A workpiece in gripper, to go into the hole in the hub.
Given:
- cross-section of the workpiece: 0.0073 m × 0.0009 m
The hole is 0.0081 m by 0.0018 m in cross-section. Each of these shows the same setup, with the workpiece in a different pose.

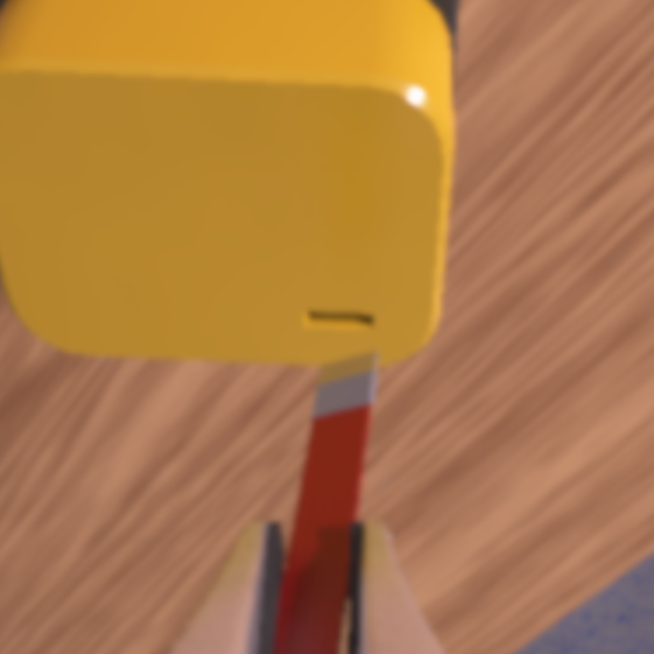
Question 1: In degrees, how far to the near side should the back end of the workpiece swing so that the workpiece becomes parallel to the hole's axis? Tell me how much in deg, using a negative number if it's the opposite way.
-5
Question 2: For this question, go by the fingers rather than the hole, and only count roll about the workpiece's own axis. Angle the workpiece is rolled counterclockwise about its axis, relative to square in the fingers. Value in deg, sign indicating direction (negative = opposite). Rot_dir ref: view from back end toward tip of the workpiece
21
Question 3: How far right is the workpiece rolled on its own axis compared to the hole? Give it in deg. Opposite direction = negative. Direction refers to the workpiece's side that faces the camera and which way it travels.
-23
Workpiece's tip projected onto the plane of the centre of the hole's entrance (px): (352, 320)
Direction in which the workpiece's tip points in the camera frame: [0.07, -0.73, 0.68]

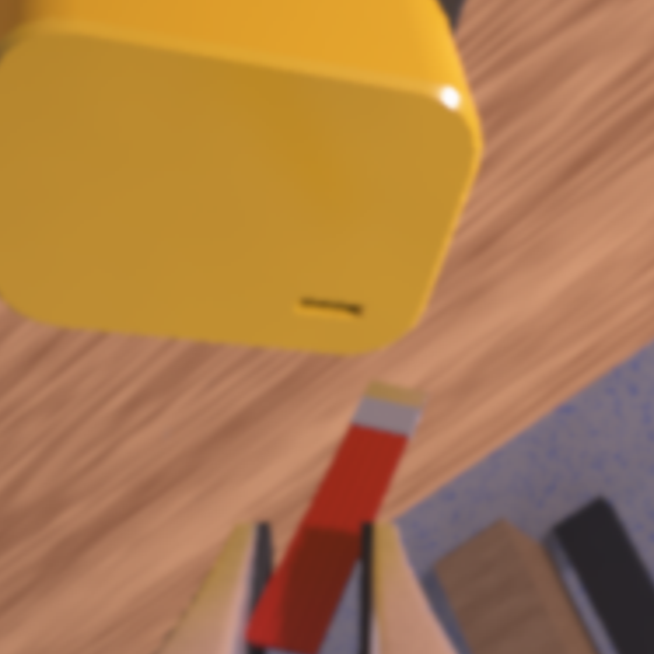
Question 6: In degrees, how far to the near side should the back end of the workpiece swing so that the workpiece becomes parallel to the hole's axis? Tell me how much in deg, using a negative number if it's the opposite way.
-19
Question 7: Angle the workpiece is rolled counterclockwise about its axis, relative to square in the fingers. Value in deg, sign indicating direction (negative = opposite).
-6
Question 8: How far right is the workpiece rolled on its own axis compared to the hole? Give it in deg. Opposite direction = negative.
-11
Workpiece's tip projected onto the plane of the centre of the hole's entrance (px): (384, 317)
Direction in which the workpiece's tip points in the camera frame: [0.23, -0.63, 0.74]

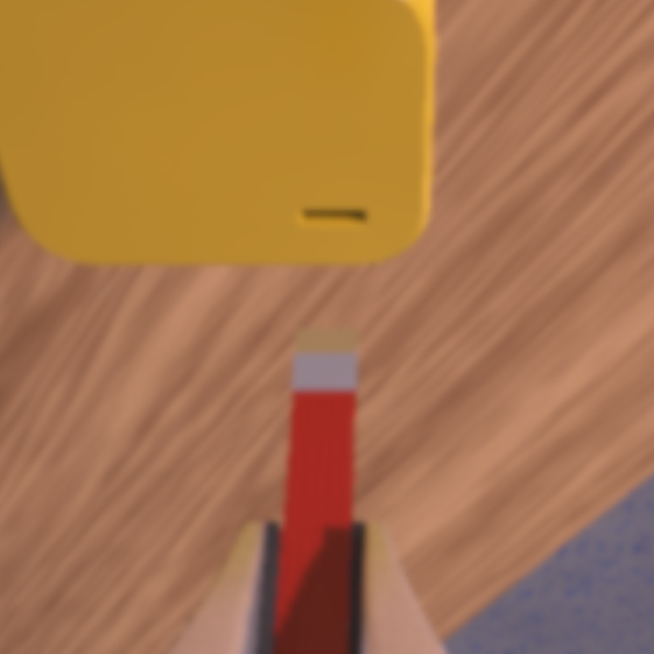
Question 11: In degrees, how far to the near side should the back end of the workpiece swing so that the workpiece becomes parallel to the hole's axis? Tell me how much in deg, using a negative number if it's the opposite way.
0
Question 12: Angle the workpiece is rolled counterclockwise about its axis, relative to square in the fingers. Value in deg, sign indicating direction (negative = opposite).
0
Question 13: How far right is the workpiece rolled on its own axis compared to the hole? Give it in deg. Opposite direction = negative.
0
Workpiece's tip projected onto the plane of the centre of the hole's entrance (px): (333, 217)
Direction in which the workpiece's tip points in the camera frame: [0.00, -0.82, 0.58]

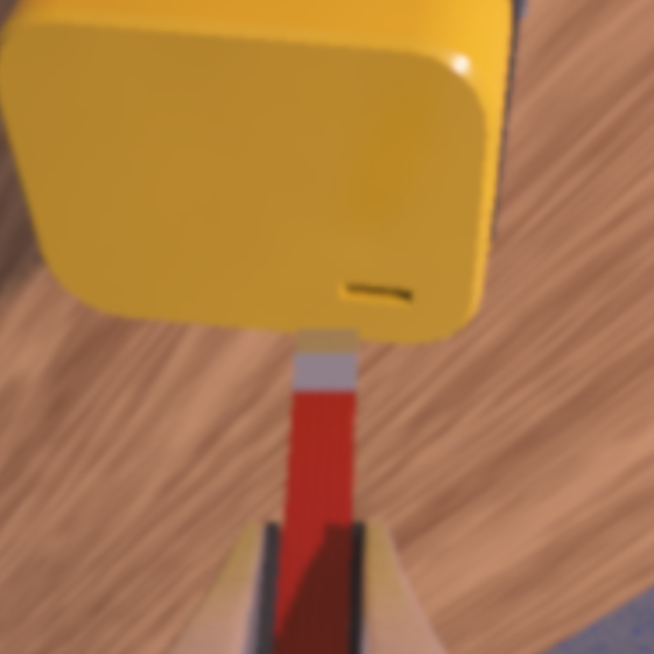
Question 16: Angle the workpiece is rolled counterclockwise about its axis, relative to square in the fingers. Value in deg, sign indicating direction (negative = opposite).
0
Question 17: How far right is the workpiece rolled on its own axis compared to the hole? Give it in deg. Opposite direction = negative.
-1
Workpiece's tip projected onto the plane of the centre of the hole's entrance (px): (335, 297)
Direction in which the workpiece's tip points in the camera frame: [0.00, -0.82, 0.58]

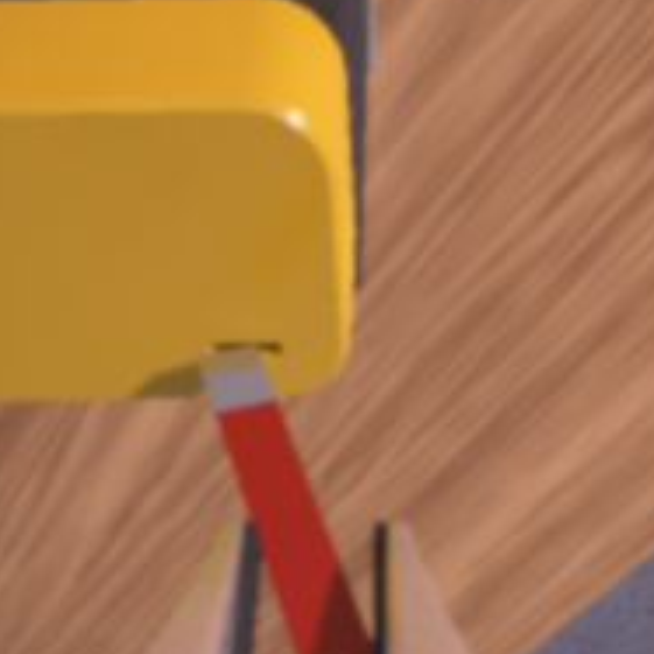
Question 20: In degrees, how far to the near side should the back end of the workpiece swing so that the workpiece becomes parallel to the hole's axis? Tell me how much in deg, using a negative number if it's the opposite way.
-5
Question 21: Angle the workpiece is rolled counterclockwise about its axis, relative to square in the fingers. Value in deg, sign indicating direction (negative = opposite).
0
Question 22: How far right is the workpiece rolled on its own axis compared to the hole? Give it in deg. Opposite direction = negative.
1
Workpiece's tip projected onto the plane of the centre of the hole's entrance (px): (227, 343)
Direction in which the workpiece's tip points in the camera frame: [-0.31, -0.74, 0.60]
